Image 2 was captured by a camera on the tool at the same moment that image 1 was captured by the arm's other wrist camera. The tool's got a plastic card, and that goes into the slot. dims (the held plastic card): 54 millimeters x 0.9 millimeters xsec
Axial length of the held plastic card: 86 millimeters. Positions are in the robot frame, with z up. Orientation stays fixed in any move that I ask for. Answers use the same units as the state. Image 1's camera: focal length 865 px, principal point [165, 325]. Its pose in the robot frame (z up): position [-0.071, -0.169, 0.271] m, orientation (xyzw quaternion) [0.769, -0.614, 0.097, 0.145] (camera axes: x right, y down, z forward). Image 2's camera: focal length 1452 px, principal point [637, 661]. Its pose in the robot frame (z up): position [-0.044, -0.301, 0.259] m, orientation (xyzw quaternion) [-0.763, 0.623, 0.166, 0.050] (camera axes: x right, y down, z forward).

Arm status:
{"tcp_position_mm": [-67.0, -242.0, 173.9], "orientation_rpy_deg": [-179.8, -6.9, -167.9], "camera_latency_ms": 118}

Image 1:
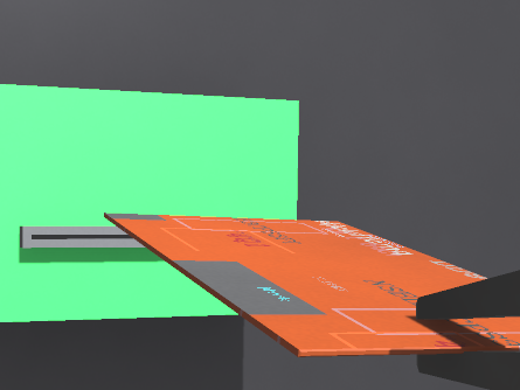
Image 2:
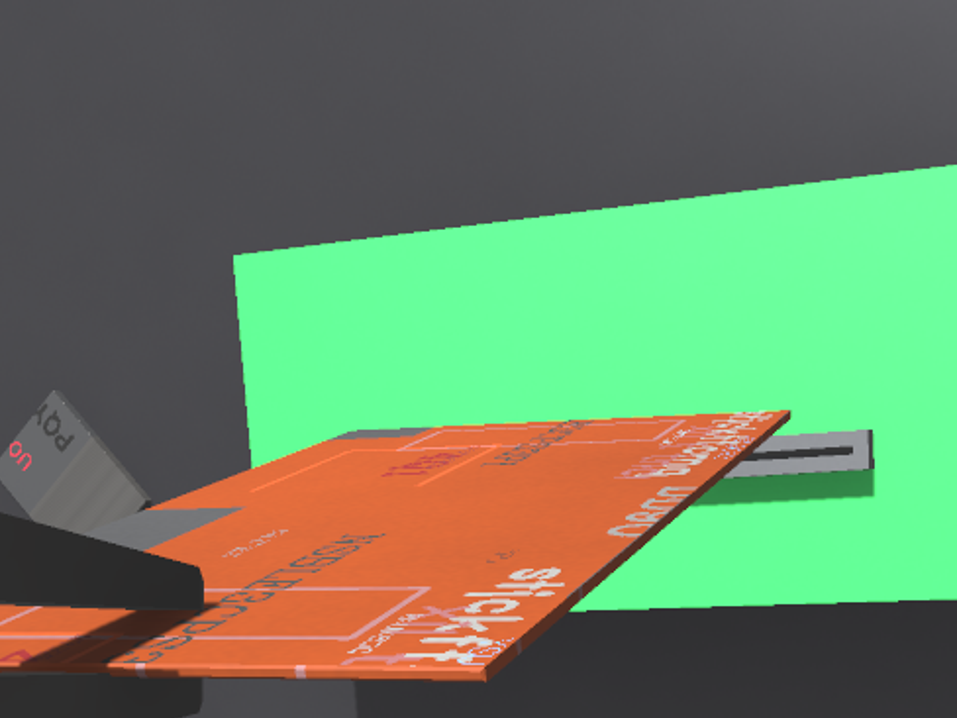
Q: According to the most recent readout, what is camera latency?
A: 118 ms
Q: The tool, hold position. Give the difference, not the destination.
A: [0.0, 0.0, 0.0]
